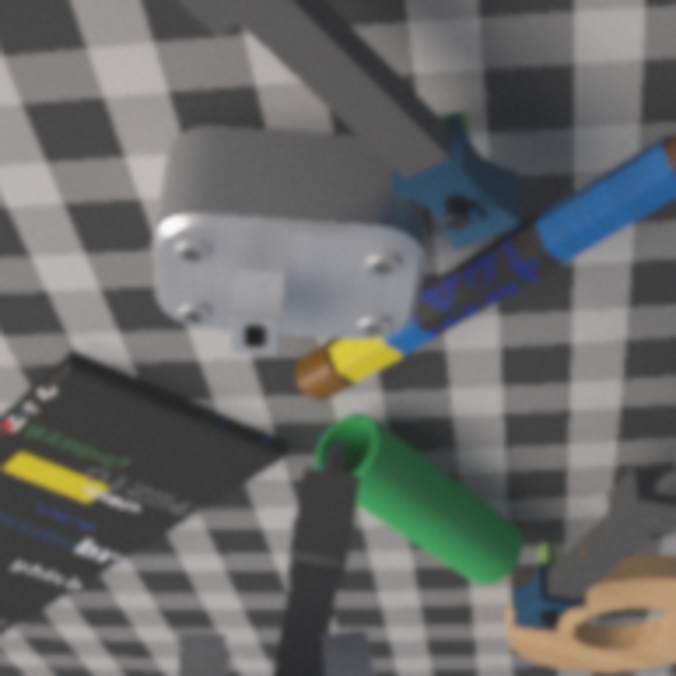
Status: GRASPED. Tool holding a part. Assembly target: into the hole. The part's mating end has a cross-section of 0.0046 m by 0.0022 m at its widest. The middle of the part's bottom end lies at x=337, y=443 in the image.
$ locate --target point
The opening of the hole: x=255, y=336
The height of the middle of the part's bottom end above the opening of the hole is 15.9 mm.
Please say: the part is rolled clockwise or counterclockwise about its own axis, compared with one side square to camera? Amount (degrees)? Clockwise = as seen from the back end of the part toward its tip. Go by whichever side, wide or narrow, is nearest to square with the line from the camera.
Unclear from this view: somewhere between 5° clockwise and 35° counterclockwise. I'd look again from closer, or from another side.
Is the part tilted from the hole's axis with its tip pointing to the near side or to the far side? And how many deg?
near side, 7°
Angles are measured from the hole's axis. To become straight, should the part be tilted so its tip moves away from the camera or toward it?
It should be tilted so its tip moves away from the camera.
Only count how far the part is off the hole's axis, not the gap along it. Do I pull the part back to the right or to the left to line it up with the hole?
left
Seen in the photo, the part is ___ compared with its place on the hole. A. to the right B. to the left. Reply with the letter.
A
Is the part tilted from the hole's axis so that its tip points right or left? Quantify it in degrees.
right, 6°
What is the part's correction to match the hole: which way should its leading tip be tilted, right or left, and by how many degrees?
Left, 6 degrees
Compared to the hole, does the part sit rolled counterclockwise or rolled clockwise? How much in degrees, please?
Unclear from this view: probably between 28° clockwise and 12° counterclockwise. A closer look or another angle would help.
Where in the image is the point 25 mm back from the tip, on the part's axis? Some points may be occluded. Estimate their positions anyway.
x=304, y=638
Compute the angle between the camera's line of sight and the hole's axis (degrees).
55°
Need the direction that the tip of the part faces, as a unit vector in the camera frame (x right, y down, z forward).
[0.17, -0.81, 0.56]
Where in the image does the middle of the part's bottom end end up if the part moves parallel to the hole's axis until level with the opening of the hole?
x=342, y=337
